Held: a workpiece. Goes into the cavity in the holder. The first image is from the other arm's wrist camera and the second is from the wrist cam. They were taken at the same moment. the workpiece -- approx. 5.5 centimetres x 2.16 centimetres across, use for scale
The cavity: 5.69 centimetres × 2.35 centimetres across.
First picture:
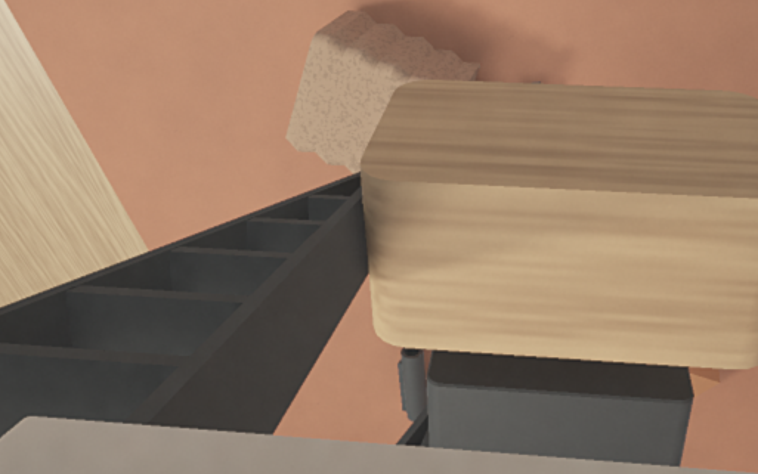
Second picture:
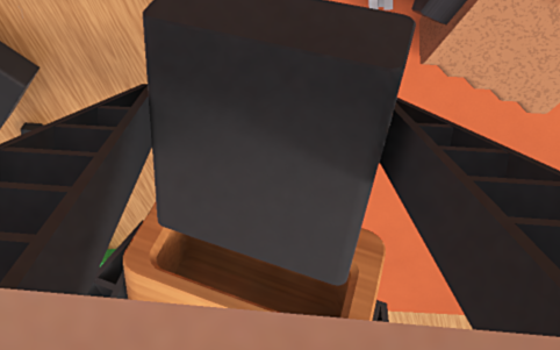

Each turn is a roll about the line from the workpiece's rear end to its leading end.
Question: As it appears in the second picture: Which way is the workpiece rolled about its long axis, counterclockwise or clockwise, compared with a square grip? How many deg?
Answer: Clockwise, 17°
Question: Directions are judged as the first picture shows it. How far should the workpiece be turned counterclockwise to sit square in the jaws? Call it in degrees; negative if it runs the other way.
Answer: -17
